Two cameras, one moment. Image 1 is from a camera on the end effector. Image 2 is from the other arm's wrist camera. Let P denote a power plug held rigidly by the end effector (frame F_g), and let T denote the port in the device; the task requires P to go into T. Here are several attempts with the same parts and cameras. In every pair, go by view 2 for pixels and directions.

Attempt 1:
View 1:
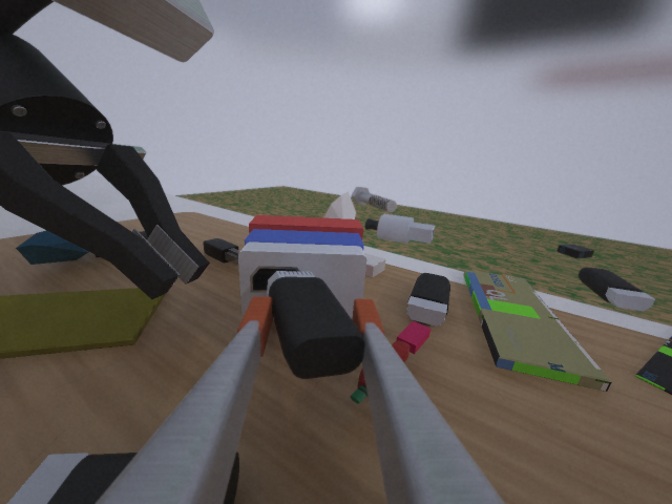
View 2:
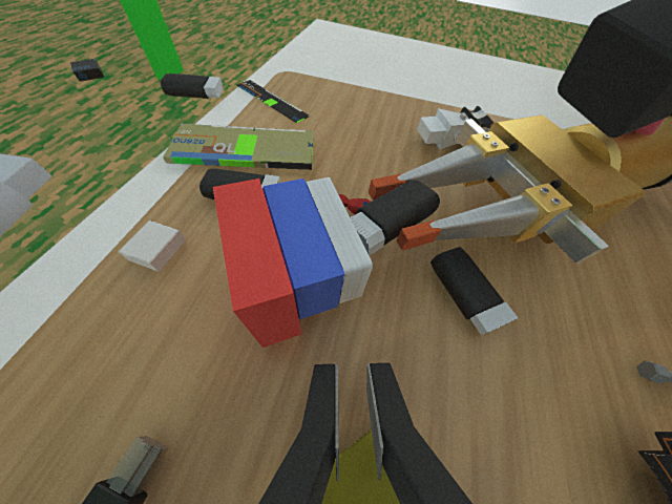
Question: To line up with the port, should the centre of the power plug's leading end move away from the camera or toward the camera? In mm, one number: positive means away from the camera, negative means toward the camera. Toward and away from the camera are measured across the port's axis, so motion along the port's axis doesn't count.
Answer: -3
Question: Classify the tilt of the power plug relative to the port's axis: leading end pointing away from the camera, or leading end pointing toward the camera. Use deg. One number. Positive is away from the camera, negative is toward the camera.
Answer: -8
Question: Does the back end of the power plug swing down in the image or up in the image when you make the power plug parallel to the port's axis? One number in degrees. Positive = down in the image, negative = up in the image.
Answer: 15
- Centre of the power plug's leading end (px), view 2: [354, 236]
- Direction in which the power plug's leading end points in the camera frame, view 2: [-0.80, 0.49, -0.35]

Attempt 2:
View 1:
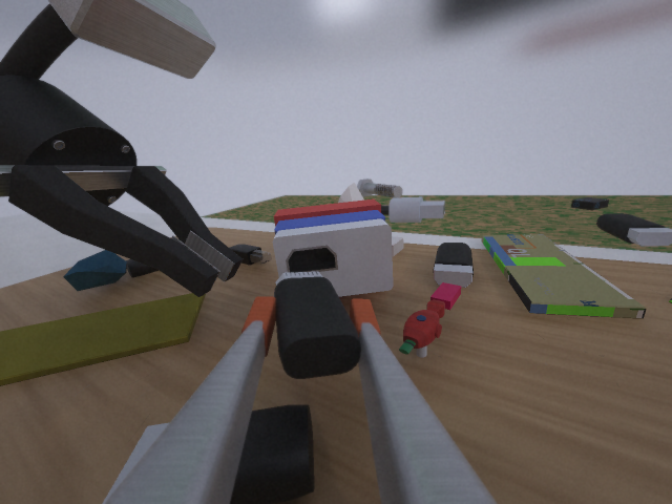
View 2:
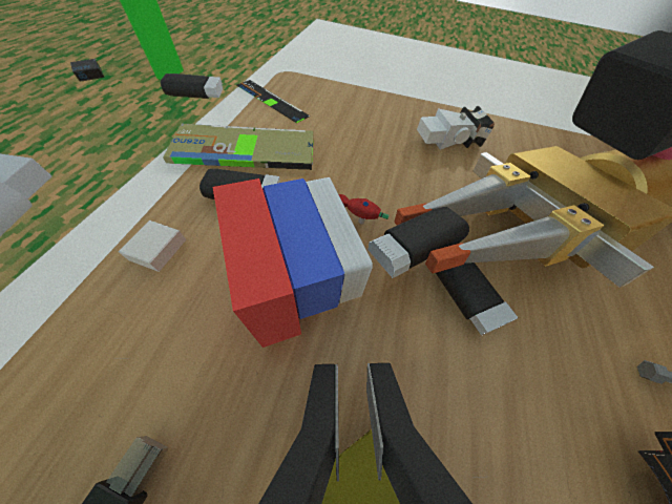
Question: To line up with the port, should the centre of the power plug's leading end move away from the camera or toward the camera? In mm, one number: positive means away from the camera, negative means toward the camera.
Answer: -2
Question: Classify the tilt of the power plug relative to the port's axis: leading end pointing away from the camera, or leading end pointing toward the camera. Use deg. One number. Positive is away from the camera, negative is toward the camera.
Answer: -5
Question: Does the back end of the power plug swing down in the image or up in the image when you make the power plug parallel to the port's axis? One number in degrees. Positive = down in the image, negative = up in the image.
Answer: 8
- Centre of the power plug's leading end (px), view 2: [380, 257]
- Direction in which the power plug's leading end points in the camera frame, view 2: [-0.86, 0.39, -0.32]

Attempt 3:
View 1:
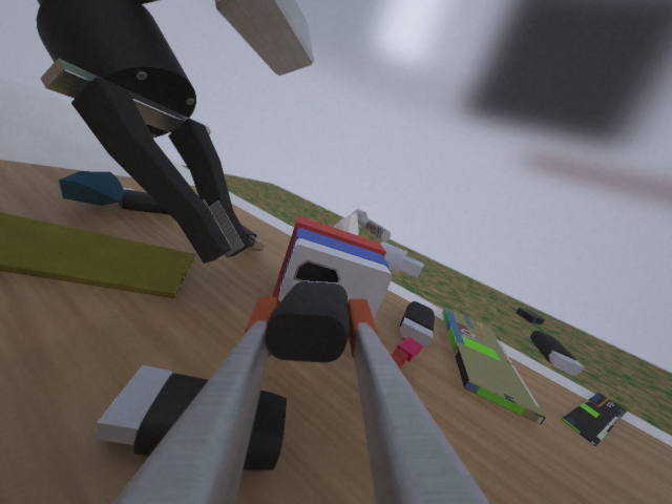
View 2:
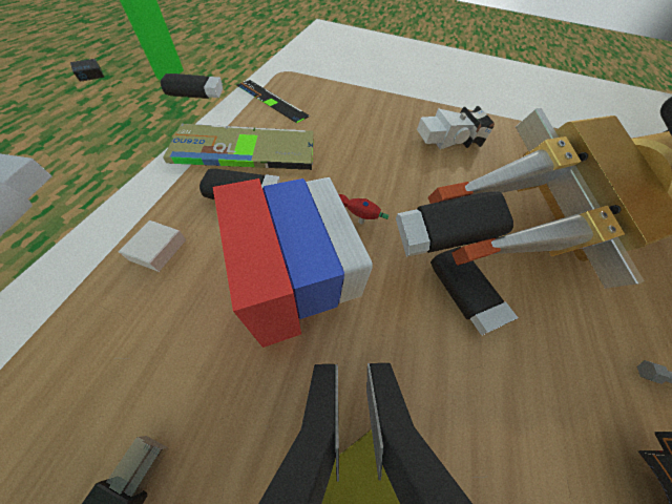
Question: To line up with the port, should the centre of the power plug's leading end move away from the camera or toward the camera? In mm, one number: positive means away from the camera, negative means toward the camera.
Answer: 2
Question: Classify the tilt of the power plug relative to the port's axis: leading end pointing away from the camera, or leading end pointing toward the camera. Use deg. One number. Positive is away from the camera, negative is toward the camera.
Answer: 14
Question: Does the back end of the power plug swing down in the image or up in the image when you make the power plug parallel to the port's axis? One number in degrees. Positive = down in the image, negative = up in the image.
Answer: -3
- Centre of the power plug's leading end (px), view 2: [402, 234]
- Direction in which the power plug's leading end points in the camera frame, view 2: [-0.98, 0.21, -0.01]

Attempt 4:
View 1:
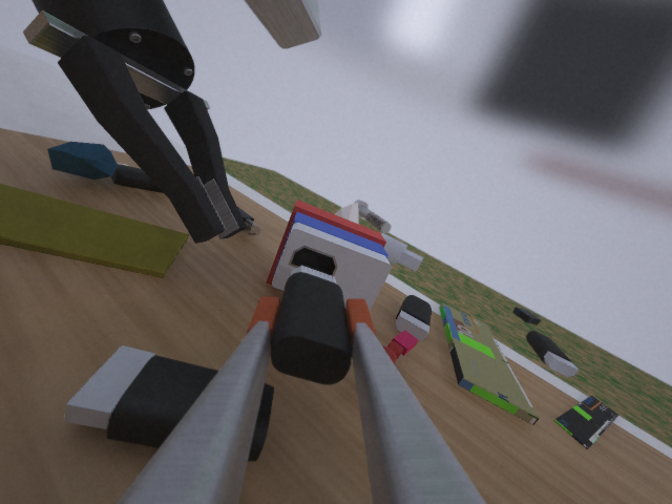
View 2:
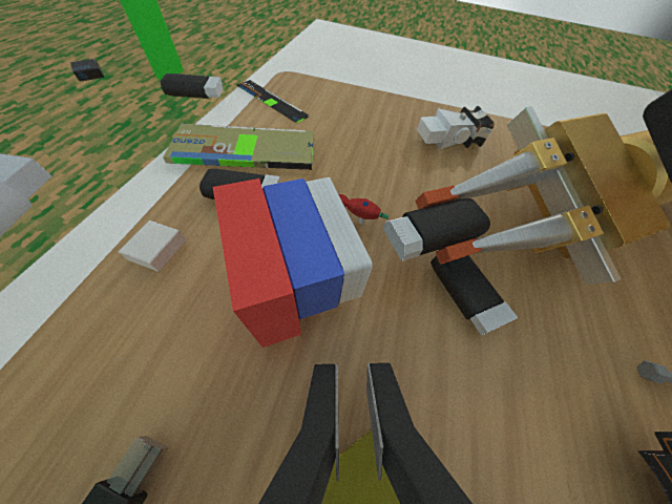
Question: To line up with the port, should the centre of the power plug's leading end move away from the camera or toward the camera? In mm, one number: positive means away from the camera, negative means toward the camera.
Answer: 0
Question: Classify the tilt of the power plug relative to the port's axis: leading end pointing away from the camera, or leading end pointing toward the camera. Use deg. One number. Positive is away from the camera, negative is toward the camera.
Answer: 0
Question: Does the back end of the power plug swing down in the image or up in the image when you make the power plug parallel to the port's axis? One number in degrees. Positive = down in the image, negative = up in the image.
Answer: 0
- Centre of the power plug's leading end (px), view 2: [394, 238]
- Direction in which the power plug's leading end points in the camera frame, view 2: [-0.93, 0.26, -0.24]
